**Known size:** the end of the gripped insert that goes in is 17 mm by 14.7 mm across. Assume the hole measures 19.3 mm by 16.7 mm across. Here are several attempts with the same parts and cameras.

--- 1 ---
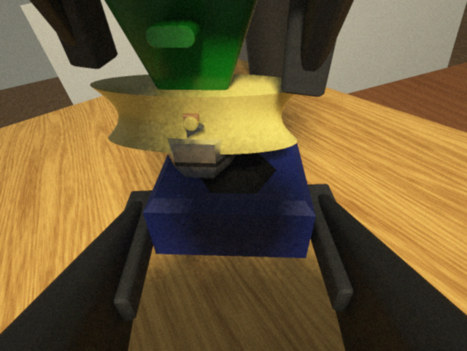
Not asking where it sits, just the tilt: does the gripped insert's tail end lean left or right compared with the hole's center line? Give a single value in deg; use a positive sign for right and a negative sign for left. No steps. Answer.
0.0
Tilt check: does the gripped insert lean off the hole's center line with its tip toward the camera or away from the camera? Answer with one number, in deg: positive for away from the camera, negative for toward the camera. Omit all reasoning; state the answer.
0.0
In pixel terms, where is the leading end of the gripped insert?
(203, 163)
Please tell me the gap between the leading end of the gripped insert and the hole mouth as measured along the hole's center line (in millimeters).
0.9 mm

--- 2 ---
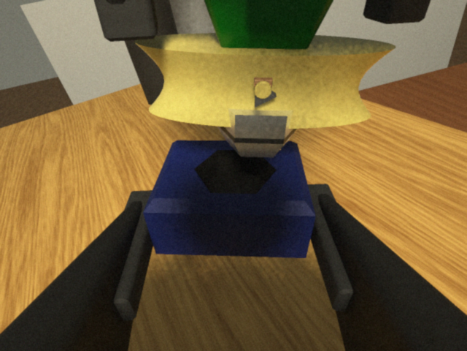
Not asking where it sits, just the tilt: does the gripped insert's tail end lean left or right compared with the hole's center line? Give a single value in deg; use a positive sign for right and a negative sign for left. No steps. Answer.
1.7
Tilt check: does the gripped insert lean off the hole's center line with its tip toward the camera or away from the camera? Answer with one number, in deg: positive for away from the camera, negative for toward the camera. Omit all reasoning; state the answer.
2.1
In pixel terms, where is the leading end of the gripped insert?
(256, 141)
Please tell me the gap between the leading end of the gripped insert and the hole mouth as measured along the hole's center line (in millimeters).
9.0 mm
